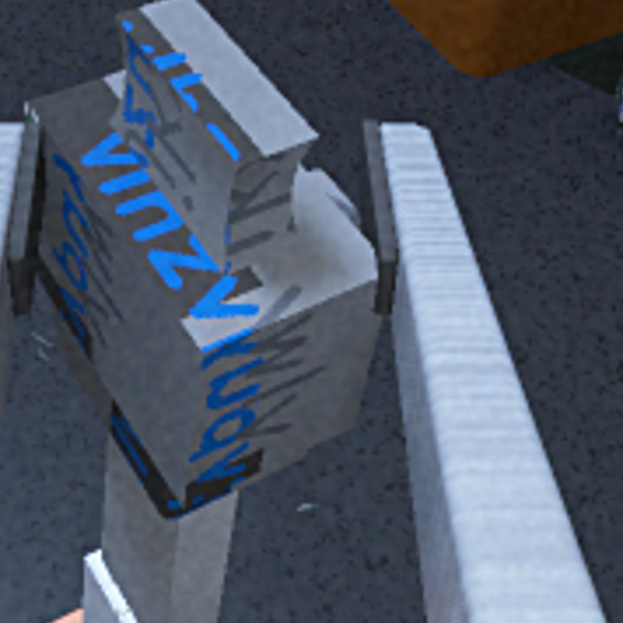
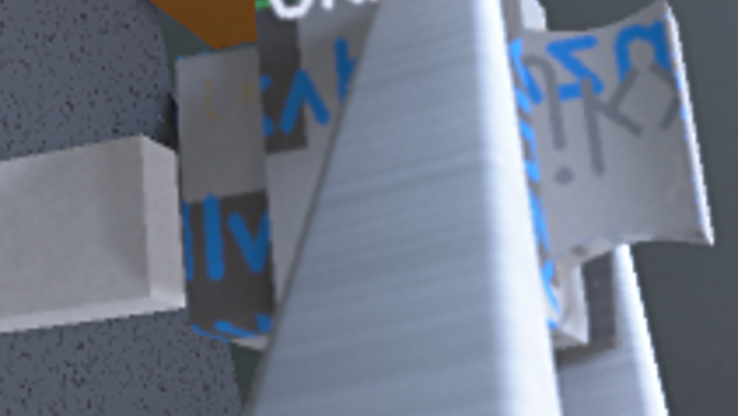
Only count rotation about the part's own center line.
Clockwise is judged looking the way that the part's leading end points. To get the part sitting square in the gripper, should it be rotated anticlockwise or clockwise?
Clockwise
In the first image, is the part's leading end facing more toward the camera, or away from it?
Away
